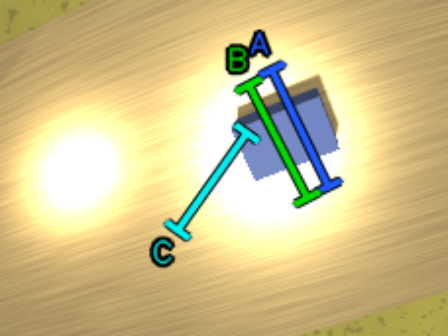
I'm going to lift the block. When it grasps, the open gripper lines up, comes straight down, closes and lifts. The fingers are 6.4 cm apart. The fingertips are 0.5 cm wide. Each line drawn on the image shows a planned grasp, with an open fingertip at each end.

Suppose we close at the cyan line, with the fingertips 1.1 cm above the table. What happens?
A finger hits the block on the way in.
